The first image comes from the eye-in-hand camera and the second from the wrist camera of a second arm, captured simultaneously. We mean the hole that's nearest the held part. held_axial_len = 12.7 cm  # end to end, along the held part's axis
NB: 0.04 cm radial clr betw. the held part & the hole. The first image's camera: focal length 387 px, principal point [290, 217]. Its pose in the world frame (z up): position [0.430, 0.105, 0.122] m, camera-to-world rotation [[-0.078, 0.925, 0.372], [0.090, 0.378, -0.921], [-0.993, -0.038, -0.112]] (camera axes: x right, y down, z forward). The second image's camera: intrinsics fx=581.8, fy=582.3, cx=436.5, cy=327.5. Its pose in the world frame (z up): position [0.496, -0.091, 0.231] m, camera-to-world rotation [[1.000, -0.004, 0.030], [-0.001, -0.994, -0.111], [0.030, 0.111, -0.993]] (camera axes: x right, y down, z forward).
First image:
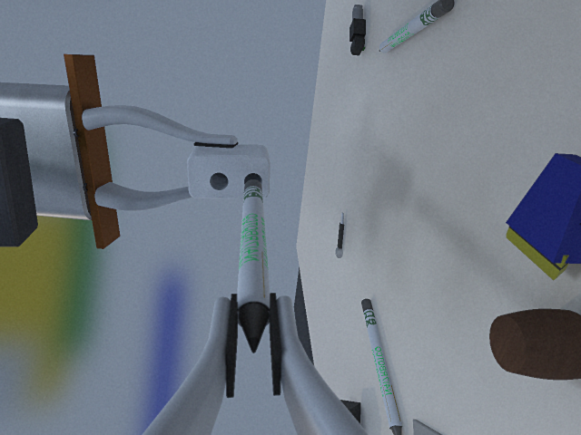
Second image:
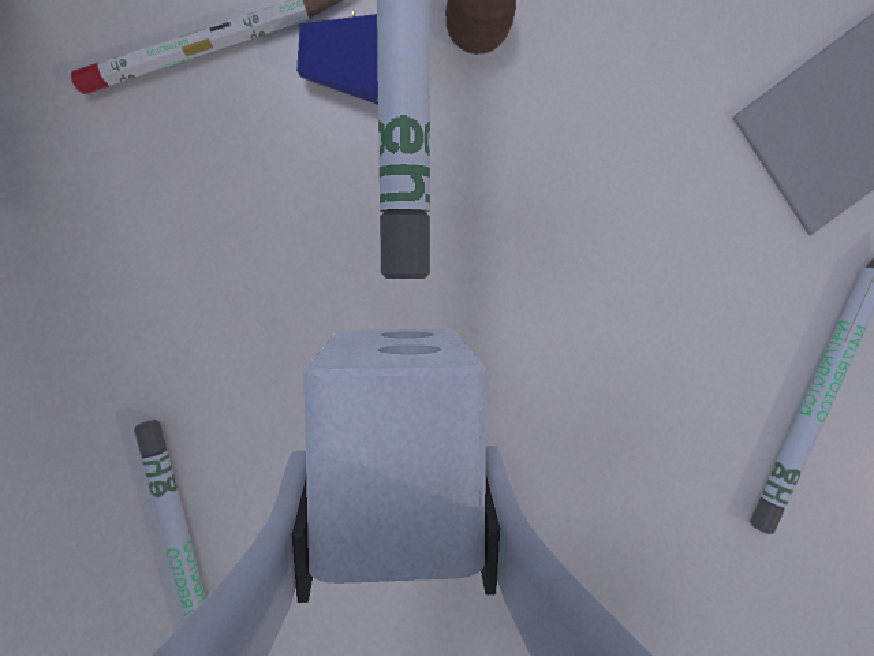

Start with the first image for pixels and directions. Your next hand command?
It's lined up and straight, so slide it straight in.

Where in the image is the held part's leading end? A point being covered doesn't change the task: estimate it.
[253, 187]

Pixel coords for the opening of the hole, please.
[253, 181]

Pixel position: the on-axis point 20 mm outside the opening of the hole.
[253, 193]

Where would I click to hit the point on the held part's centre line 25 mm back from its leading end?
[253, 203]

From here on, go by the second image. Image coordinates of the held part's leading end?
[405, 278]

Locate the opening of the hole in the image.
[407, 334]

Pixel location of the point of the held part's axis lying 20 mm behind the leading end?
[404, 171]

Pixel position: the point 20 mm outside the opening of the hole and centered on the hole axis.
[406, 229]

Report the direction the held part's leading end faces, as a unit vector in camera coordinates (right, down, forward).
[0.00, 0.99, 0.11]

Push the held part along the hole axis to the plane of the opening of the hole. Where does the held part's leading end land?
[405, 334]

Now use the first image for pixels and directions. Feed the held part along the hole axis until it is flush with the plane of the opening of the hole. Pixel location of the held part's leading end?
[253, 181]
